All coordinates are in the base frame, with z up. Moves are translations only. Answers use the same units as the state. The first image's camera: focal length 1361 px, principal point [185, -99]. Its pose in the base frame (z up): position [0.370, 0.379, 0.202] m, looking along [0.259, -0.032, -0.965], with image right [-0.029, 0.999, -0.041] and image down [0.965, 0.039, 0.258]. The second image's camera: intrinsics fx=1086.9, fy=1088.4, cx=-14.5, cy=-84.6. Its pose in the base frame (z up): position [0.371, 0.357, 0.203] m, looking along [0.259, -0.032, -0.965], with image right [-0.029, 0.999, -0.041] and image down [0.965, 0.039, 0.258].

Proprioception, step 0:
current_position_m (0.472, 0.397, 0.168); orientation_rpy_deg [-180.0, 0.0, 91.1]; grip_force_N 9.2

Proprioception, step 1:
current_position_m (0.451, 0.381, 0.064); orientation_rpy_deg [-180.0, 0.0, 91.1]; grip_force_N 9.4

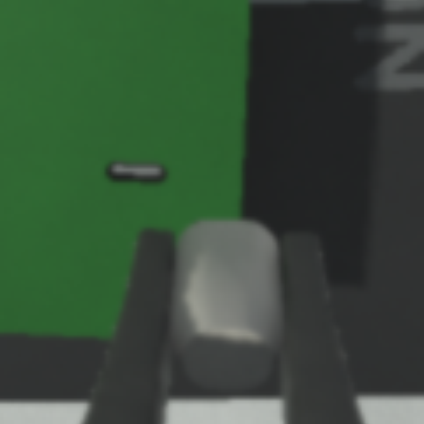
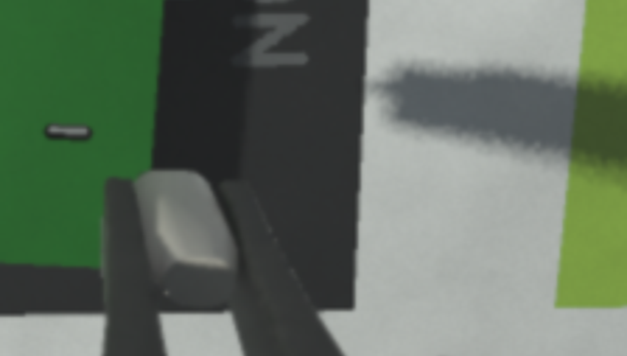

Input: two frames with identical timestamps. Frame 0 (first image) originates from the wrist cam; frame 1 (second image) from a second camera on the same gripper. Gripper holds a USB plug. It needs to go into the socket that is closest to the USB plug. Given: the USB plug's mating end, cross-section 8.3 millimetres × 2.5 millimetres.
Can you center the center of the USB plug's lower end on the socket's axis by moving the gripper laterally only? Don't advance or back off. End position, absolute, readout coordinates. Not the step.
(0.459, 0.368, 0.064)

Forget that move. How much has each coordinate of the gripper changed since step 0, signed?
(-0.021, -0.016, -0.104)

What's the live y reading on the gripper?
0.381 m

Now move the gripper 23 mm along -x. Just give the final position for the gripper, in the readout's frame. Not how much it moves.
(0.428, 0.381, 0.064)
